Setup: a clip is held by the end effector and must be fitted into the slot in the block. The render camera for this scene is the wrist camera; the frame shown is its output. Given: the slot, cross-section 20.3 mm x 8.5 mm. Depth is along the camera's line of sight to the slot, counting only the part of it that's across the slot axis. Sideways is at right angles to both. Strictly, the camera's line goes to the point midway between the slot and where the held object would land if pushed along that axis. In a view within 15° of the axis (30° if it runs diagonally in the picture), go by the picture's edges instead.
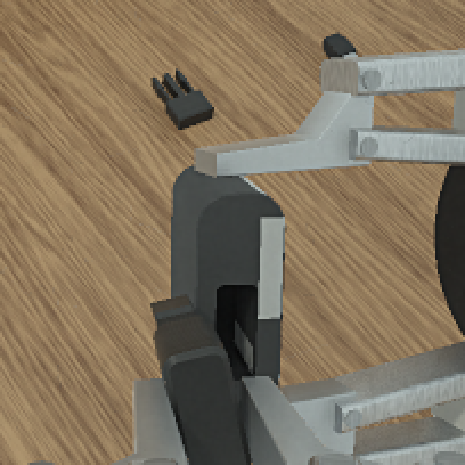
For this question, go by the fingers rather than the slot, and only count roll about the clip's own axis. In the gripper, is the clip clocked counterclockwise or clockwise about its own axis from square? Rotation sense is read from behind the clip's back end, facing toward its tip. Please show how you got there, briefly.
Across its tip, its midline runs from (159, 344) to (196, 335)
Square in the fingers, that would run from (159, 340) to (197, 339)
So it's rolled about 13° counterclockwise
=> counterclockwise
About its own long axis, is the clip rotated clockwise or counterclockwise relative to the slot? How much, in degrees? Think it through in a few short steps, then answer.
Across its tip, its midline runs from (159, 344) to (196, 335)
Matched to the slot, that would run from (159, 340) to (197, 339)
So it's rolled about 13° counterclockwise
=> counterclockwise, 13°
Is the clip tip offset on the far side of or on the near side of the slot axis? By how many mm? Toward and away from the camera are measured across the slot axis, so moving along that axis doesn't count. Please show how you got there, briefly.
Tip at (178, 339), slot at (236, 333)
Gap along the axis ≈ 4.0 mm
Pushed straight in, it lands at (175, 333)
Its miss has a component of 26.9 px to the near side
Scale that way ≈ 4.67 px/mm
Offset = 26.9 / 4.67 = 5.8 mm
=> near side, 5.8 mm
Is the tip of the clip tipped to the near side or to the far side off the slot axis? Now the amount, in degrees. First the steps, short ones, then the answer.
Tip at (178, 339)
30 mm back along its center line: (201, 400)
If it were straight, that would be at (203, 402)
The difference has a component of 3.0 px to the near side
At about 5.62 px/mm, that's 3.0 / 5.62 = 0.5 mm
Its back end leans asin(0.5 / 30) = 1° that way, so its tip points to the far side
=> far side, 1°
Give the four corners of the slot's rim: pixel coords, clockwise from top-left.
(216, 285), (258, 284), (255, 379), (214, 380)
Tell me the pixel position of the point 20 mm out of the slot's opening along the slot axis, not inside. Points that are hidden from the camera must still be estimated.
(258, 370)
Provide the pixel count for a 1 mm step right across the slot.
5.0
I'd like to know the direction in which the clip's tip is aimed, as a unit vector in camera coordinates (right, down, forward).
[-0.03, -0.19, 0.98]
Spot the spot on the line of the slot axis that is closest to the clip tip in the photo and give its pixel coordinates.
(240, 340)
